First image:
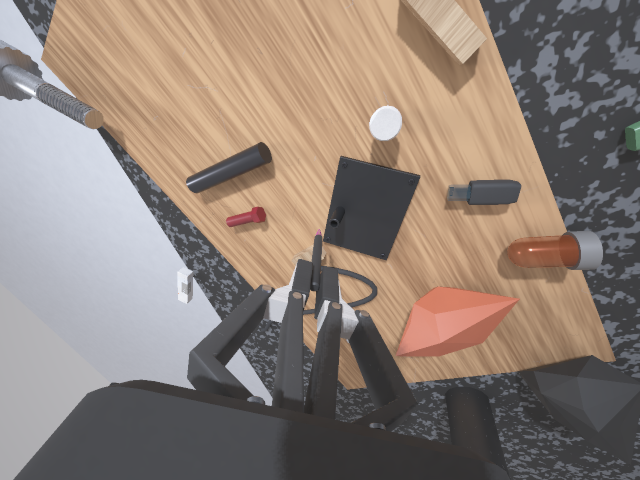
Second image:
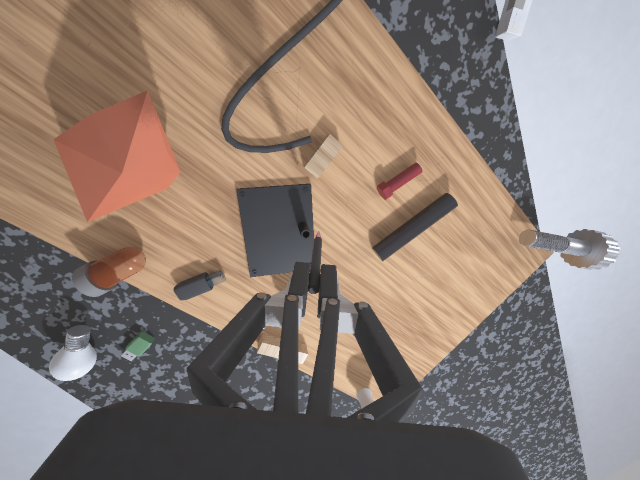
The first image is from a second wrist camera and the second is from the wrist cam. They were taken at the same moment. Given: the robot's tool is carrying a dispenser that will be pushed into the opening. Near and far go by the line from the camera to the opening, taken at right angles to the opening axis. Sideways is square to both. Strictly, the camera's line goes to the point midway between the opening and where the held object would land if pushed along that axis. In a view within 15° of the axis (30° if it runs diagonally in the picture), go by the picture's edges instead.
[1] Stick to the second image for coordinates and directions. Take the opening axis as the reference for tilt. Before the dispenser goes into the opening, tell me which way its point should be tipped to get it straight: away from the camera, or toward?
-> Away
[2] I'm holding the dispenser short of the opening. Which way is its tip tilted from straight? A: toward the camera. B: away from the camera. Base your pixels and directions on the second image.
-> A
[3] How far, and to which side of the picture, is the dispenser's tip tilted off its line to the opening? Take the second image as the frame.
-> 15° to the right
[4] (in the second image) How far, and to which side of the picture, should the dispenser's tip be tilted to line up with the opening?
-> 15° to the left
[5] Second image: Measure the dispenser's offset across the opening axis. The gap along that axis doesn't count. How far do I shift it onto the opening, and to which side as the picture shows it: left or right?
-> 11.3 mm to the left
